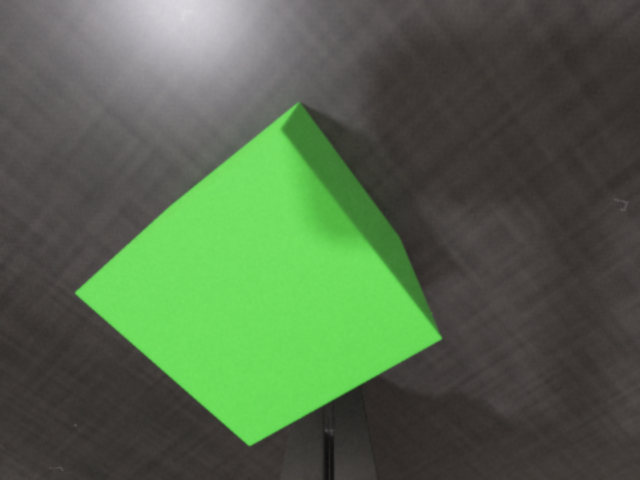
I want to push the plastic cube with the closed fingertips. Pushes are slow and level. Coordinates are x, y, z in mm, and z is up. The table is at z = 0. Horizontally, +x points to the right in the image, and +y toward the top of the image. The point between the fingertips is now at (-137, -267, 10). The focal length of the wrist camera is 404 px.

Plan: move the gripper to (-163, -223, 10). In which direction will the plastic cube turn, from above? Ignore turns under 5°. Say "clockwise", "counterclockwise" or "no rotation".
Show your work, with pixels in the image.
The push goes from (329, 415) to (228, 290).
In the image, it goes mostly up.
The center of mass is at (276, 258). Projected to the push's height, it's at (282, 237).
The push's line passes left of the center of mass.
Pushing up, left of the center of mass, turns it clockwise.
Answer: clockwise
